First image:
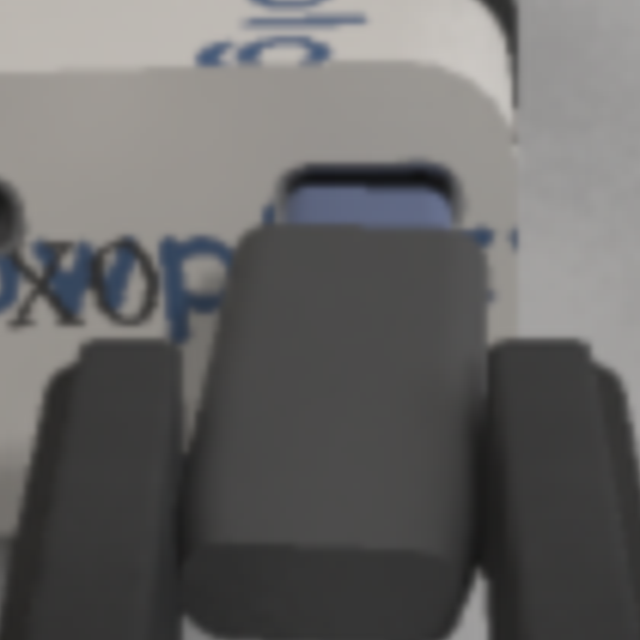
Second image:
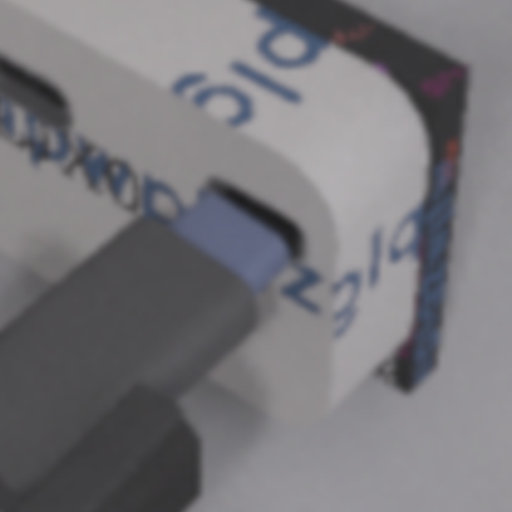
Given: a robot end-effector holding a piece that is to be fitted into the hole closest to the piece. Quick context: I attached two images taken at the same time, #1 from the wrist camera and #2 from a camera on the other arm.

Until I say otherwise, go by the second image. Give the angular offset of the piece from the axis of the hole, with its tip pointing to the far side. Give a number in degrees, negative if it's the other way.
0

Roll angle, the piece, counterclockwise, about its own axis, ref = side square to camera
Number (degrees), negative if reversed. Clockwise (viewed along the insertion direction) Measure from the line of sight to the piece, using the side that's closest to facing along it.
+29

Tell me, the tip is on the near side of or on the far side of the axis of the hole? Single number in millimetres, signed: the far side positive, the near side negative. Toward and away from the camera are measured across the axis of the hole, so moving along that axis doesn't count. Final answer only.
+0.2

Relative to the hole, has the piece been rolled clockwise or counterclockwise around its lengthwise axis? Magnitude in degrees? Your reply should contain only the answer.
3 deg clockwise

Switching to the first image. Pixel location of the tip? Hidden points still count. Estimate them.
(367, 218)

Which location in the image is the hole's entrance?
(368, 205)

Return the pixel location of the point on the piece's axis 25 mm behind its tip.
(347, 382)

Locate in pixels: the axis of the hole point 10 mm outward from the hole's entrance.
(366, 266)

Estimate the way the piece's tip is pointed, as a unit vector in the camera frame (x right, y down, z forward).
[0.07, -0.50, 0.86]

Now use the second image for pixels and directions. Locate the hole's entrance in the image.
(255, 221)

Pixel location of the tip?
(245, 231)

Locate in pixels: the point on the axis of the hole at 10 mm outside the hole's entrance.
(205, 268)

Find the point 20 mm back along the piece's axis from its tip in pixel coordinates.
(138, 323)

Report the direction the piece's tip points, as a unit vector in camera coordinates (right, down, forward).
[0.66, -0.65, 0.37]

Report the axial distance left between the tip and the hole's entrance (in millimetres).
1.9

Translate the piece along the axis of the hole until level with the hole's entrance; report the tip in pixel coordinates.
(255, 222)

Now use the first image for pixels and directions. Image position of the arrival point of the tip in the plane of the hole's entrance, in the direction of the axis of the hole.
(368, 207)
